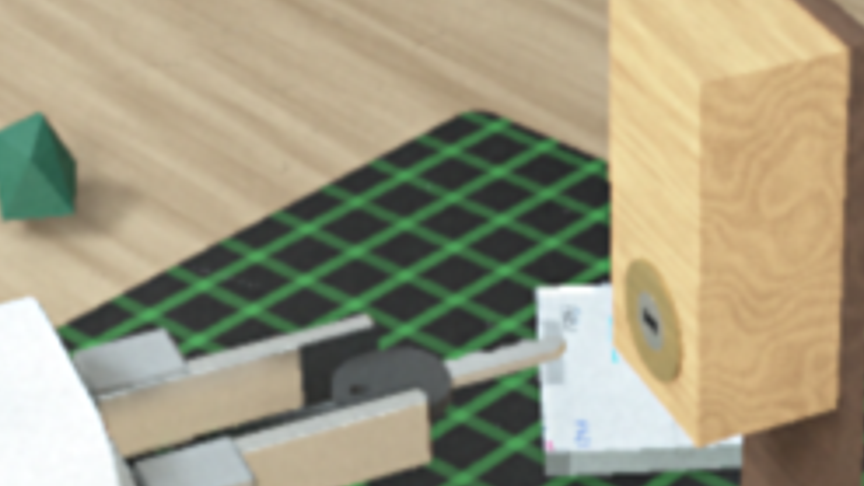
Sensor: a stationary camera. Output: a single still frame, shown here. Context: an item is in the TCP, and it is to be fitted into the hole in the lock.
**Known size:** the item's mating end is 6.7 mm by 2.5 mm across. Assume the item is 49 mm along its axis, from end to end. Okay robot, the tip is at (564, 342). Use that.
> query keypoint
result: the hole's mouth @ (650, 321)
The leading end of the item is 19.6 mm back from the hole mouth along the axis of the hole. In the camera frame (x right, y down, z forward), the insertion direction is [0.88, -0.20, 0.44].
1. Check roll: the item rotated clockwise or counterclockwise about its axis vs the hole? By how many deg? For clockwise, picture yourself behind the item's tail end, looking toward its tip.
Unclear from this view: probably between 21 degrees clockwise and 30 degrees counterclockwise. I'd look again from closer, or from another side.

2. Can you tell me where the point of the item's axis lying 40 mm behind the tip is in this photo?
(381, 391)

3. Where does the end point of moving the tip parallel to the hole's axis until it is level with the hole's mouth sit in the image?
(650, 320)

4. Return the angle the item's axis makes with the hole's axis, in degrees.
0 degrees
